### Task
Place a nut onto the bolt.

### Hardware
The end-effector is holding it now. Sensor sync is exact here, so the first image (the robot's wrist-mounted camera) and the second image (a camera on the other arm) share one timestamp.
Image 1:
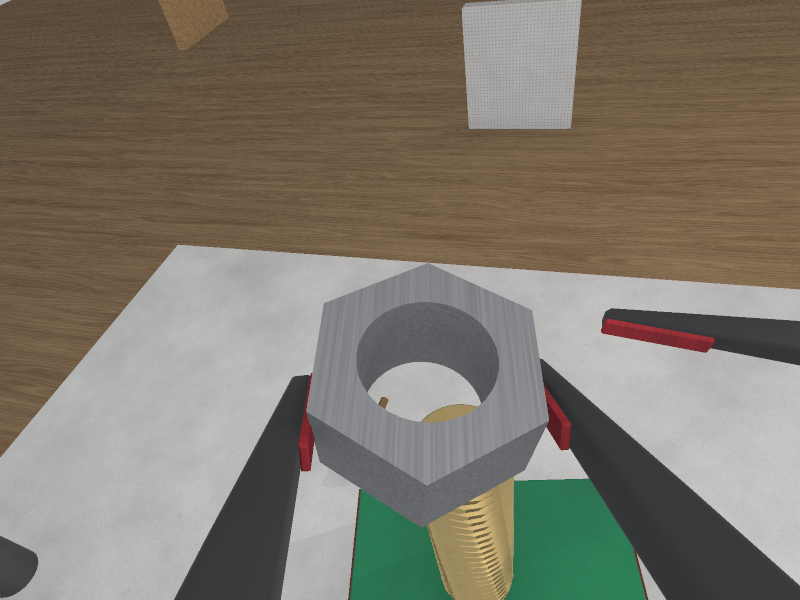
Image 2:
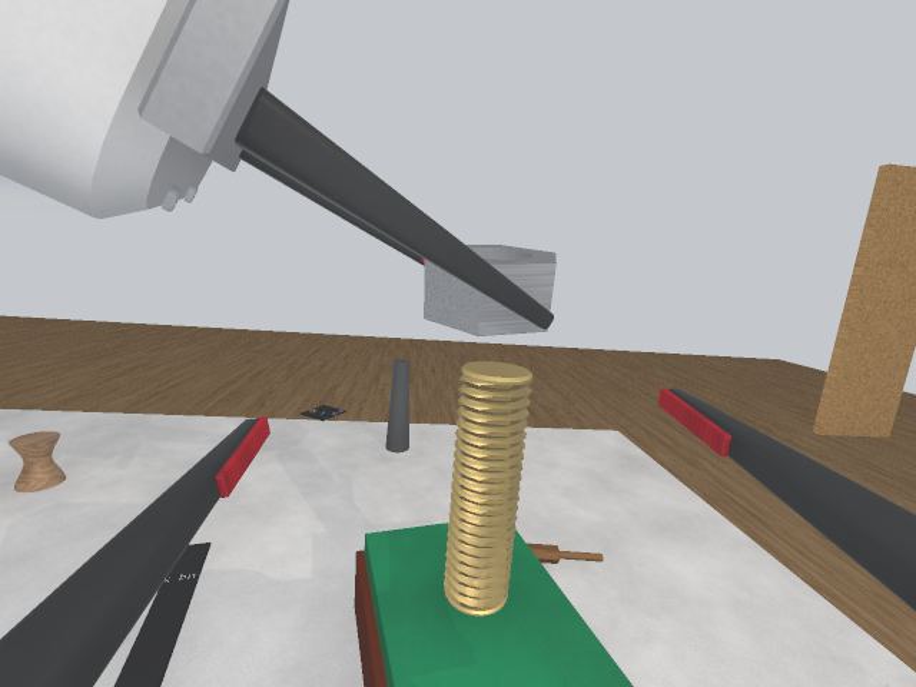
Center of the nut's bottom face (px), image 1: [422, 413]
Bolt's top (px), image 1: [459, 446]
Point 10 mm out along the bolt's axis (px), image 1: [456, 422]
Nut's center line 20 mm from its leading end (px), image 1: [427, 358]
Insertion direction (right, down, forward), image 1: [0.15, 0.70, 0.70]
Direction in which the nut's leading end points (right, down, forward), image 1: [-0.01, 0.64, 0.77]
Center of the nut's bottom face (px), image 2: [488, 315]
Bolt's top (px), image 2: [496, 368]
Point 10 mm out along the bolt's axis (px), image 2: [499, 338]
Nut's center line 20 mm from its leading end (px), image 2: [493, 254]
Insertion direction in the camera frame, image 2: [-0.07, 0.98, 0.19]
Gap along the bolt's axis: 17 mm
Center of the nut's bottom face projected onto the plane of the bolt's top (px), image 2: [484, 364]
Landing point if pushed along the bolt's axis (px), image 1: [431, 454]

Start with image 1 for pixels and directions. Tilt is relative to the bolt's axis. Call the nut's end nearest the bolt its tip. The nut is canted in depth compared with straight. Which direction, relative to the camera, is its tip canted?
Away from the camera

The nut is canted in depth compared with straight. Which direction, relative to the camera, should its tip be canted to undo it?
Toward the camera

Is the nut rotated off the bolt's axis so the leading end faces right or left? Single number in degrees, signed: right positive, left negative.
-8.3

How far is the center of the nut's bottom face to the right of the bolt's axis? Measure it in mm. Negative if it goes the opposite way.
-7

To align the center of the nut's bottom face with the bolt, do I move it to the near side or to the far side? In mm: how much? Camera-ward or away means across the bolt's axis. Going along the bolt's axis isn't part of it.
Far side, 1 mm

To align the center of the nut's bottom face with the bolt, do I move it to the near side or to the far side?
Far side
